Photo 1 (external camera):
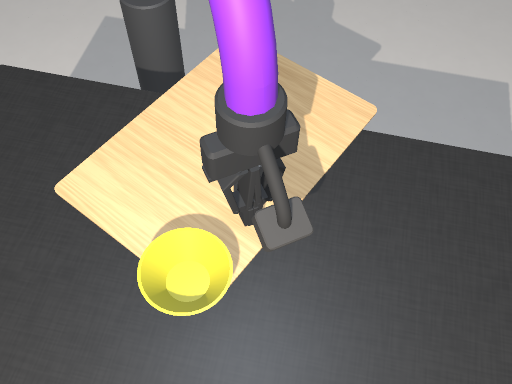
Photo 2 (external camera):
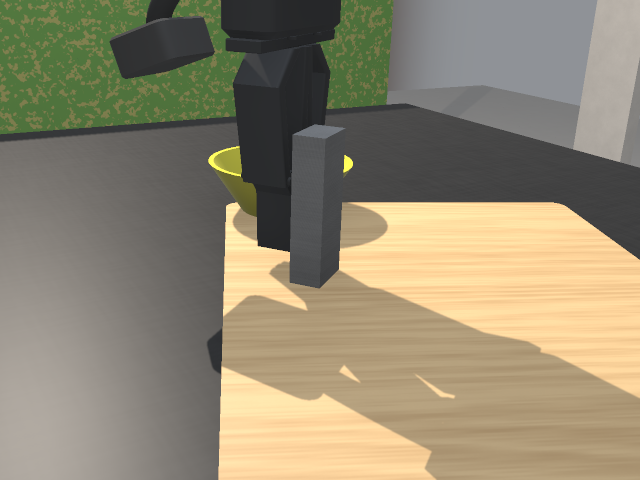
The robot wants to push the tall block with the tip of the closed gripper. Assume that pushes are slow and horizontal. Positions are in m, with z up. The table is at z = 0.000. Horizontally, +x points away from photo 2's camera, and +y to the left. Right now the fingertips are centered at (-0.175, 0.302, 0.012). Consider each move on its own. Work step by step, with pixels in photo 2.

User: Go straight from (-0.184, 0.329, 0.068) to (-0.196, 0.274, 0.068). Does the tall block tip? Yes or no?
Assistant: Center of mass: (317, 206)
Path: (234, 152) to (334, 161)
The push is 0.068 m up, and the edge of the base is 0.010 m past the center of mass.
Tipping takes table friction over about 0.1, and most tables have more.
Answer: Yes

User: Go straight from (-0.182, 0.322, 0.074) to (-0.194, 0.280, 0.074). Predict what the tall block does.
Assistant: Center of mass: (317, 206)
Path: (246, 141) to (322, 149)
The push is 0.074 m up, and the edge of the base is 0.009 m past the center of mass.
Tipping takes table friction over about 0.1, and most tables have more.
Answer: It starts to tip over.

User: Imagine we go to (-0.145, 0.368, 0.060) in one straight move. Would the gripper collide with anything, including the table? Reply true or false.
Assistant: Path of the gripper's tip: (281, 243) to (177, 148)
Height above the table: 0.012 m to 0.060 m
Nothing is in the way.
Answer: false
